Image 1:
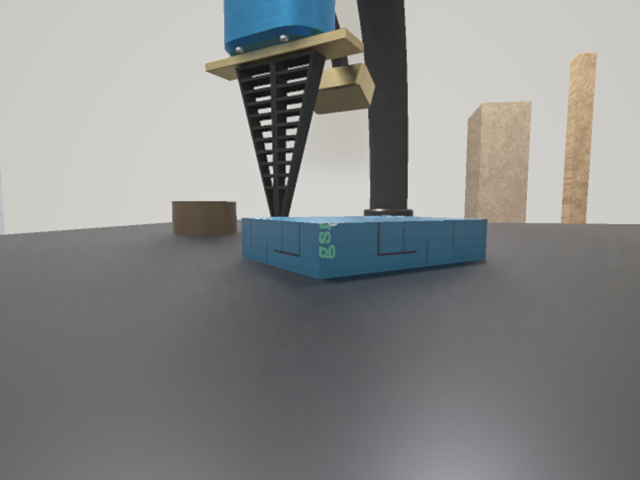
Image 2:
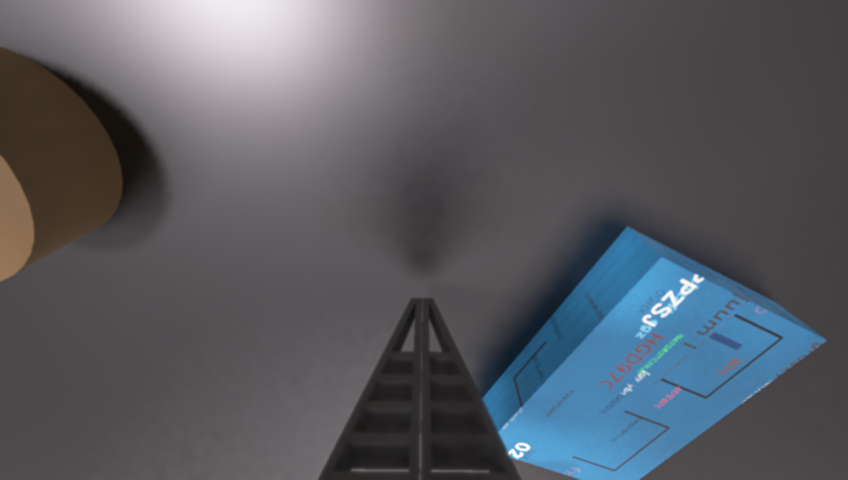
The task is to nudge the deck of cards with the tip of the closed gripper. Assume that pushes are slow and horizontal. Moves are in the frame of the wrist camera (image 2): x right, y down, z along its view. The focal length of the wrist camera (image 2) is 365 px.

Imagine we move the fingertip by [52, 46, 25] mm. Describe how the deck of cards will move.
It slides, and turns counterclockwise by about 20° (seen from above).
